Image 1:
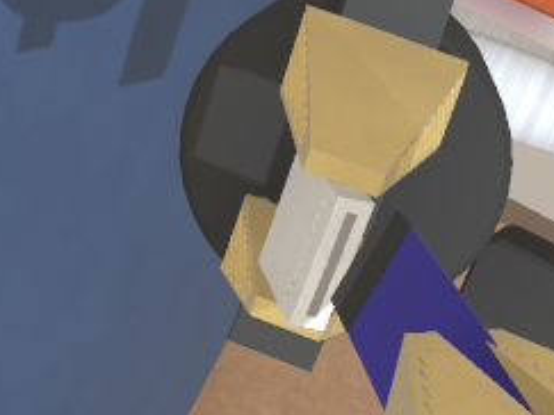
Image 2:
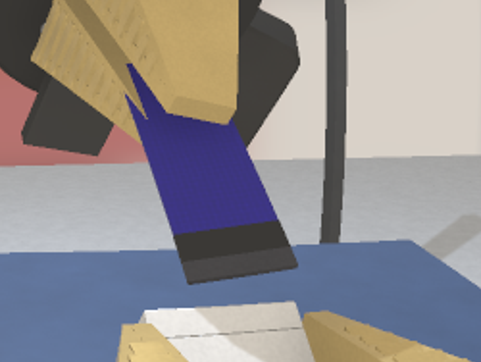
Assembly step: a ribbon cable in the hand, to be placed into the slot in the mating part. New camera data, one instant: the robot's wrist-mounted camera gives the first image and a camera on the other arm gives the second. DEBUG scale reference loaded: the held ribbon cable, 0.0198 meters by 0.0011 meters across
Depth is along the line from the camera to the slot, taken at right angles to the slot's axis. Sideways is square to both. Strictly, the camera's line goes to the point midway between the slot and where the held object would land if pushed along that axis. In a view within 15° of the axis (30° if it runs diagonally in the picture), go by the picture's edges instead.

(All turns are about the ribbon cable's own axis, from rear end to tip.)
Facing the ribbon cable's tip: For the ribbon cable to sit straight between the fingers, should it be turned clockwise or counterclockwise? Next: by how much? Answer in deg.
clockwise, 21°

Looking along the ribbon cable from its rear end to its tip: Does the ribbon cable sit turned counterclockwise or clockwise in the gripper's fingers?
clockwise

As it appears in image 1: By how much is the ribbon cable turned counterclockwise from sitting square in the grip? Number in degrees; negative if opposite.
-21

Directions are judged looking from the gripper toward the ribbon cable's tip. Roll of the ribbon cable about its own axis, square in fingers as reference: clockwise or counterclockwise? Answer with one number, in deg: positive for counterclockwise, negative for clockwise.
-21
